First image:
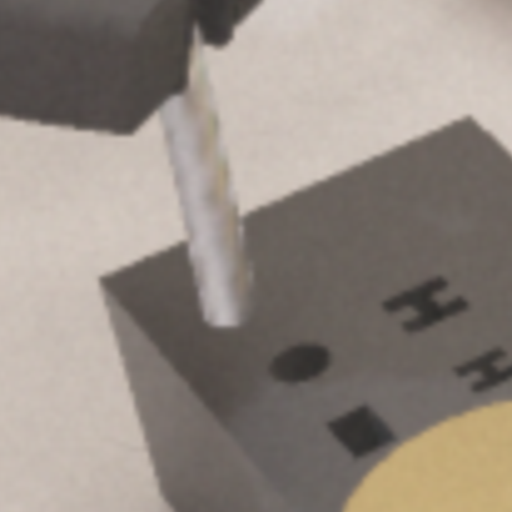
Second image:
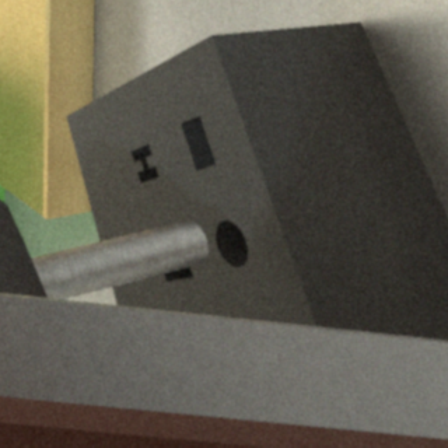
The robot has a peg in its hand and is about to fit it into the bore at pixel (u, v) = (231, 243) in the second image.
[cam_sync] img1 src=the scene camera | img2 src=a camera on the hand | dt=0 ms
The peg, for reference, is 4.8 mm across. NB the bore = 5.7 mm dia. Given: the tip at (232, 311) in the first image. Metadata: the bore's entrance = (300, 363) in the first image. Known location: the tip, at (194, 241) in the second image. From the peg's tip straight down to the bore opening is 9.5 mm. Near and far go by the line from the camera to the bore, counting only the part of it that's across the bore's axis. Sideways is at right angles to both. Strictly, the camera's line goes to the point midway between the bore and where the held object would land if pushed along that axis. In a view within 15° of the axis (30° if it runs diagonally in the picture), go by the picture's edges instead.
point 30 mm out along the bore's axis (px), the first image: (231, 95)
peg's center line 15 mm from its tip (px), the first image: (200, 171)
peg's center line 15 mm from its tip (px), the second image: (84, 269)
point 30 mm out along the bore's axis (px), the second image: (25, 289)
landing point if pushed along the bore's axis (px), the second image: (255, 228)
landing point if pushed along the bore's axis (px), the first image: (254, 393)
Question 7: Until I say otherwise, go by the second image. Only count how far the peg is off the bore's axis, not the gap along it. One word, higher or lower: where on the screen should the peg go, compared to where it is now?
lower
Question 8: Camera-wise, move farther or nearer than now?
Farther
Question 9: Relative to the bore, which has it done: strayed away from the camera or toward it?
toward
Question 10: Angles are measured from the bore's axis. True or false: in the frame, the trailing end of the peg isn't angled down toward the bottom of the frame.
False
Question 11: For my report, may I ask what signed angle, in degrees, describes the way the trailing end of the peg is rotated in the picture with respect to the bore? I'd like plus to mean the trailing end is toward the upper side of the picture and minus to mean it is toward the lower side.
-1.5°
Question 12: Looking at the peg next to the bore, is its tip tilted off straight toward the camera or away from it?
Its tip is tilted off toward the camera.
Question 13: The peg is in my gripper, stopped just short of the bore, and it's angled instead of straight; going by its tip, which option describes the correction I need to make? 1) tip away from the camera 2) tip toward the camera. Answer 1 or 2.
1
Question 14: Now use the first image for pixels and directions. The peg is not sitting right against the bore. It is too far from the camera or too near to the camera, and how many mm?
Too near to the camera, by 2.5 mm.
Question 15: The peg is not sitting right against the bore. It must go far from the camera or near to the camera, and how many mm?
Far from the camera, by 2.5 mm.
